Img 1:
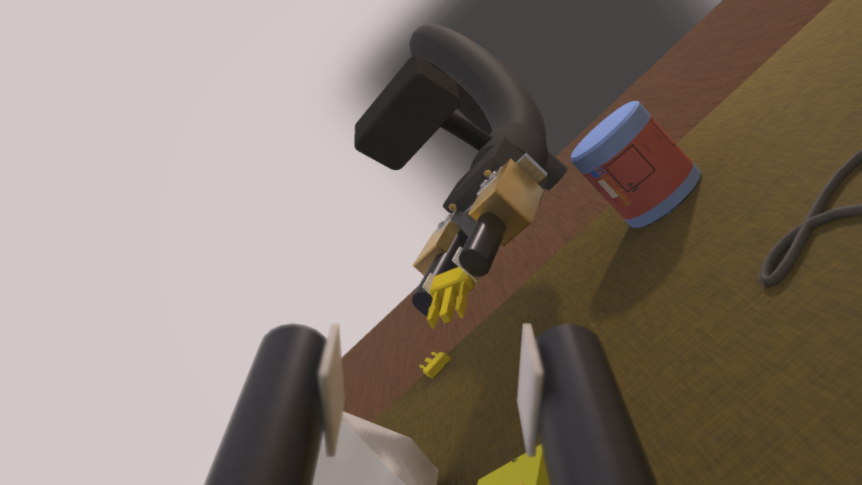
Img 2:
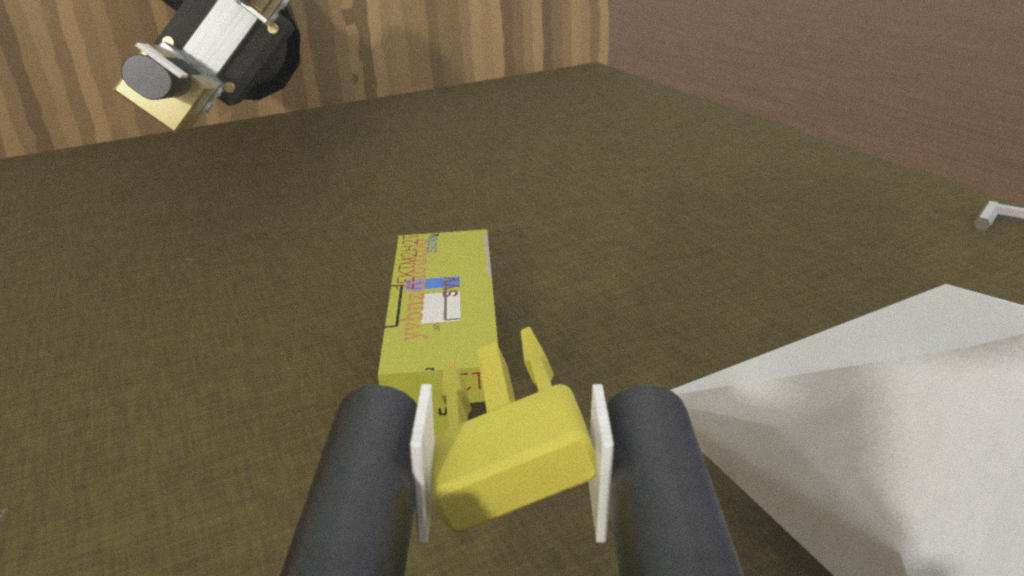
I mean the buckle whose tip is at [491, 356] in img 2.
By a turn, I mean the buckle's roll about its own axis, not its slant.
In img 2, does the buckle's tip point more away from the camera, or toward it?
away
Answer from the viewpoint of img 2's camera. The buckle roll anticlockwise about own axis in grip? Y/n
yes
